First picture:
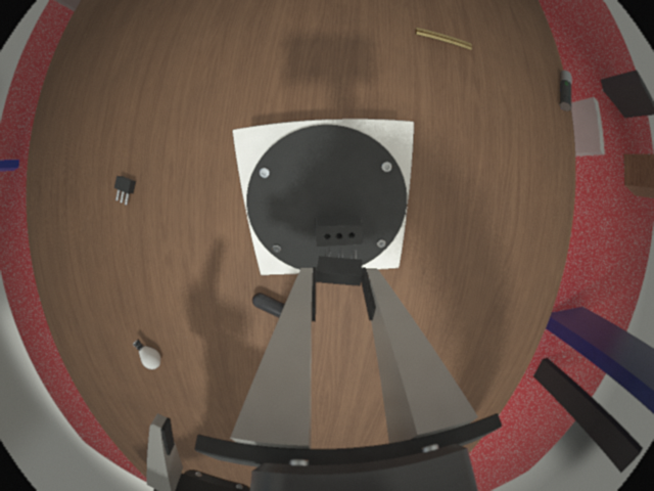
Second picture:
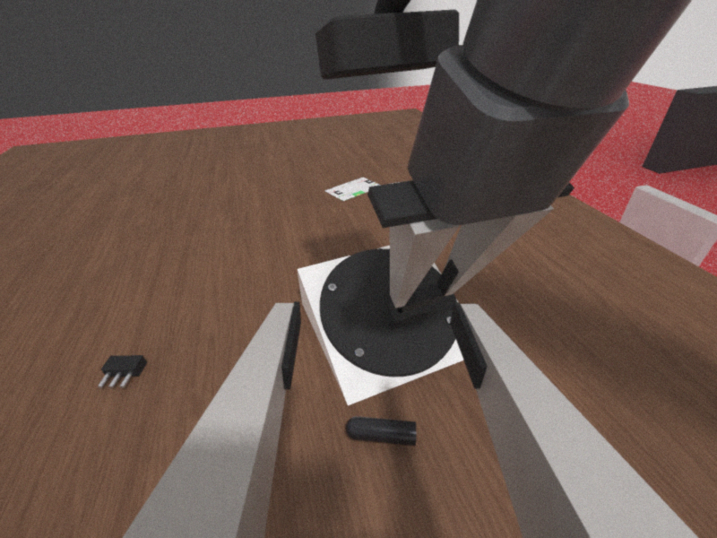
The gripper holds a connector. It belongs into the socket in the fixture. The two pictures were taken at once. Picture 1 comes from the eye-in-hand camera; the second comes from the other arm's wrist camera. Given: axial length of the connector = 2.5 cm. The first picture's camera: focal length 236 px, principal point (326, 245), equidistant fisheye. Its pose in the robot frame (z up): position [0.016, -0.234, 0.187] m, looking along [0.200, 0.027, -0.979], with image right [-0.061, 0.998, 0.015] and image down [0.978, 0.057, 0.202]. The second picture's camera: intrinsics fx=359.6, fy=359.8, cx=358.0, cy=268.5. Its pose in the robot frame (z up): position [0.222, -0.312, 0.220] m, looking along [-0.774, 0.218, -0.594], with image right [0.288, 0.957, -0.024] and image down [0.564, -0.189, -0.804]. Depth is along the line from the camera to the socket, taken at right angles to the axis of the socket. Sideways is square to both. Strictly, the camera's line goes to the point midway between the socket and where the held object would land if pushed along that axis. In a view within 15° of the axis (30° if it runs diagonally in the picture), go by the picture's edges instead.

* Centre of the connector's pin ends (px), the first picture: (341, 249)
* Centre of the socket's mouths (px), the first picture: (339, 236)
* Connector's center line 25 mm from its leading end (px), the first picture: (338, 279)
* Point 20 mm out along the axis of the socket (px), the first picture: (342, 253)
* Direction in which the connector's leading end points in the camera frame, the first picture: [0.10, -0.63, 0.77]
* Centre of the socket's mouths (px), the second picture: (409, 307)
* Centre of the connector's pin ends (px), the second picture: (415, 306)
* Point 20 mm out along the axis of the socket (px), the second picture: (416, 293)
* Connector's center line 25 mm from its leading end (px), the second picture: (422, 294)
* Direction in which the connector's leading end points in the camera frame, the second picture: [-0.04, 0.43, 0.90]
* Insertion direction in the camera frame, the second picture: [-0.12, 0.56, 0.82]
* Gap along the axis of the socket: 8.7 mm
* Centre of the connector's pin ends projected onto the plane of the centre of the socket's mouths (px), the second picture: (412, 312)
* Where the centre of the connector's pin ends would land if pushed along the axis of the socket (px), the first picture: (339, 242)

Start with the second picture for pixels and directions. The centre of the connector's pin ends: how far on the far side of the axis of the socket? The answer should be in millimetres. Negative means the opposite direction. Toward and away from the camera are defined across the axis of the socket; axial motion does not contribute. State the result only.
-3.0

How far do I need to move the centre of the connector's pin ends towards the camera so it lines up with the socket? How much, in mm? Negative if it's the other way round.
-3.0

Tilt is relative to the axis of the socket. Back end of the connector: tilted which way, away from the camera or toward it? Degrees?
Toward the camera, 10°

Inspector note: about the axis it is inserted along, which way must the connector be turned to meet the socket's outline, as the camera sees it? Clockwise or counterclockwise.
counterclockwise

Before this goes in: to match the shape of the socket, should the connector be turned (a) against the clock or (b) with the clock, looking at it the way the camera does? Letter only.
a

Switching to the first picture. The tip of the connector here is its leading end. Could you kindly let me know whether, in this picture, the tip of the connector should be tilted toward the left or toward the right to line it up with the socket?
The tip should be tilted toward the left.

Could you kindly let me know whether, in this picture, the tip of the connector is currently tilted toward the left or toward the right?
The tip is tilted toward the right.

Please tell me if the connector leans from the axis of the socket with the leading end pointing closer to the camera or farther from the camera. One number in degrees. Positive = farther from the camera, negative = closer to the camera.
-6
